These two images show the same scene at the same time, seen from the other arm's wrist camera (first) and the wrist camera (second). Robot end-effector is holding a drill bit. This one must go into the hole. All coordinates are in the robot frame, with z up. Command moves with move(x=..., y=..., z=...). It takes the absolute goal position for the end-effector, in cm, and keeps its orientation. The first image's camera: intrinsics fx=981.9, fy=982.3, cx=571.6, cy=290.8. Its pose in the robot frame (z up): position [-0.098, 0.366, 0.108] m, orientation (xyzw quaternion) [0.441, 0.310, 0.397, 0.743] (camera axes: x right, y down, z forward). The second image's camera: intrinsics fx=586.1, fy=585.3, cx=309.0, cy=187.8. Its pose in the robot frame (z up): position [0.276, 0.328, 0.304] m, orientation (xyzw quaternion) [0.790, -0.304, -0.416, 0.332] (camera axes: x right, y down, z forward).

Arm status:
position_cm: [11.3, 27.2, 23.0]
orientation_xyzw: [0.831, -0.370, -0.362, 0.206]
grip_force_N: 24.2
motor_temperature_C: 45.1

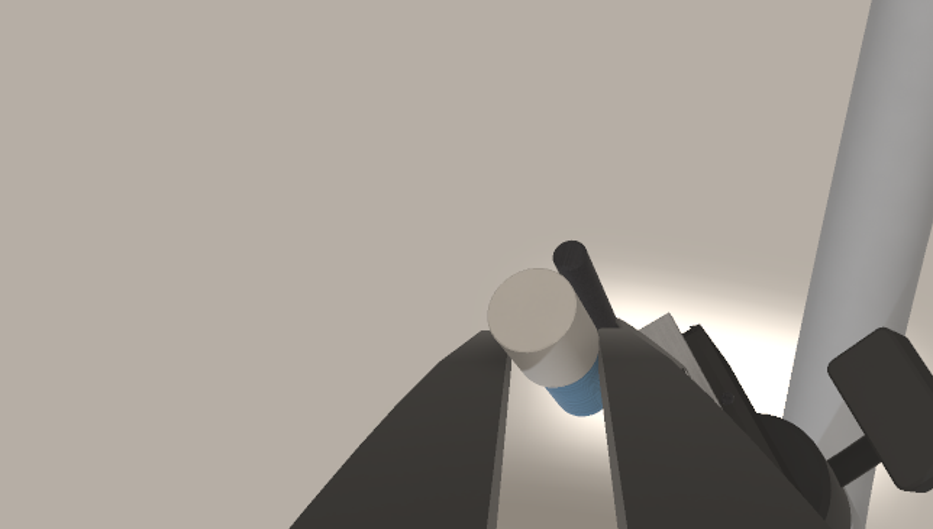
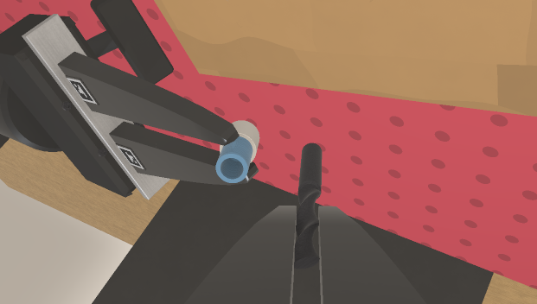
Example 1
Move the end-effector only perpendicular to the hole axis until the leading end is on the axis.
move(x=9.3, y=29.1, z=24.9)
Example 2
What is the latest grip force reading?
24.2 N
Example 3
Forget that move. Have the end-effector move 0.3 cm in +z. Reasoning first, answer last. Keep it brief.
Now at [11.3, 27.2, 23.0]
Move by [0.0, 0.0, 0.3]
x: 11.3 + 0.0 = 11.3
y: 27.2 + 0.0 = 27.2
z: 23.0 + 0.3 = 23.3
Answer: move(x=11.3, y=27.2, z=23.3)
